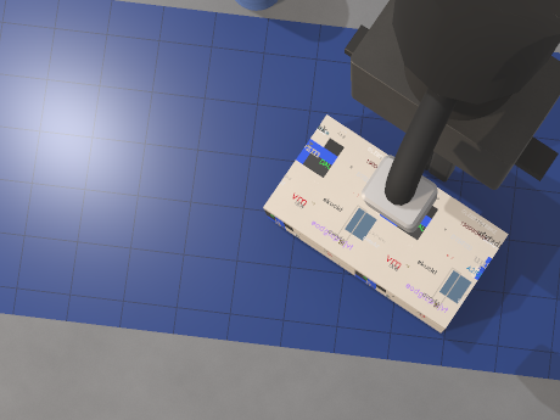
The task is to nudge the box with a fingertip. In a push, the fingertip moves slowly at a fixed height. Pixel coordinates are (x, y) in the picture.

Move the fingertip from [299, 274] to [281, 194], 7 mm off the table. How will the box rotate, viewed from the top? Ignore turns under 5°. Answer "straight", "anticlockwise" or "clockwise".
clockwise
